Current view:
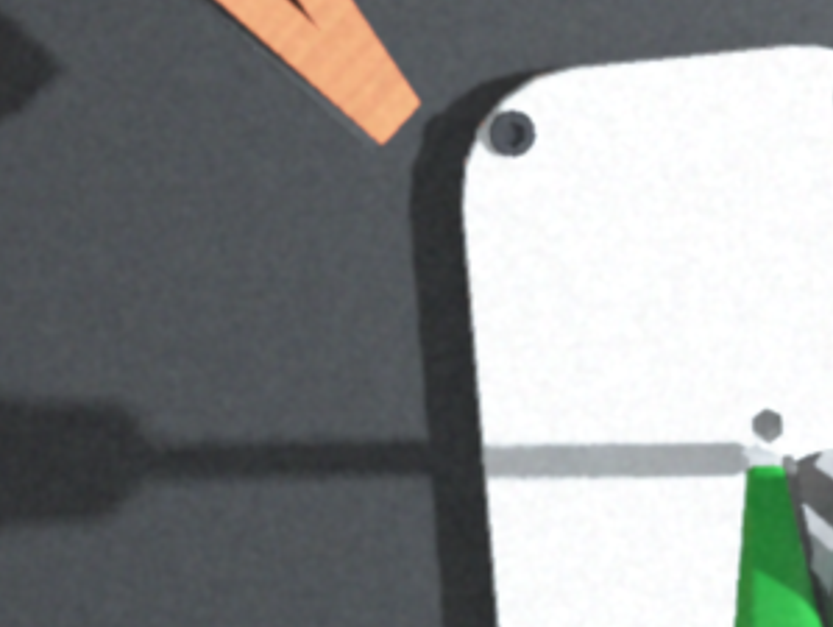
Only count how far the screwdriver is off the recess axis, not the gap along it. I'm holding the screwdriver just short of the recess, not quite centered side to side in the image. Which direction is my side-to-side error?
Leftward.
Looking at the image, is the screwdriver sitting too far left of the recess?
Yes
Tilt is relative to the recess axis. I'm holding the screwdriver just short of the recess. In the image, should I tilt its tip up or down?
Up
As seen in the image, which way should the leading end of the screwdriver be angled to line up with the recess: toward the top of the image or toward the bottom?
top
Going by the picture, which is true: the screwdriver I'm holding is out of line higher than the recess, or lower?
lower
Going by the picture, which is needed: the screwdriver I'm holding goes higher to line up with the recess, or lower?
higher
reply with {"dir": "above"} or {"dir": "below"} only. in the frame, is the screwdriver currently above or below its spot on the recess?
{"dir": "below"}
